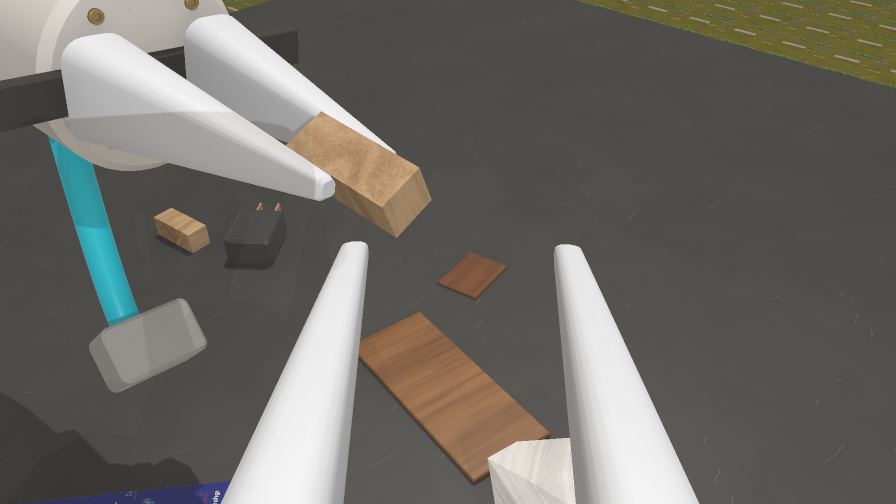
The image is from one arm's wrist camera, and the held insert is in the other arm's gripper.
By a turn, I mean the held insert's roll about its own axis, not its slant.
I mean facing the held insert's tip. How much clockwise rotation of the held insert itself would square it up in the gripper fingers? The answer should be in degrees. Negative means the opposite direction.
+31
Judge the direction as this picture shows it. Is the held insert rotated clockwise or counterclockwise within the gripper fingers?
counterclockwise
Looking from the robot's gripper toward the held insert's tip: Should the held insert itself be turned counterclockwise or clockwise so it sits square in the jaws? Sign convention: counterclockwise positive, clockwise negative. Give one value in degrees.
+31
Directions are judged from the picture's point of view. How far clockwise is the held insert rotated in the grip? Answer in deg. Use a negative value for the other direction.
-31
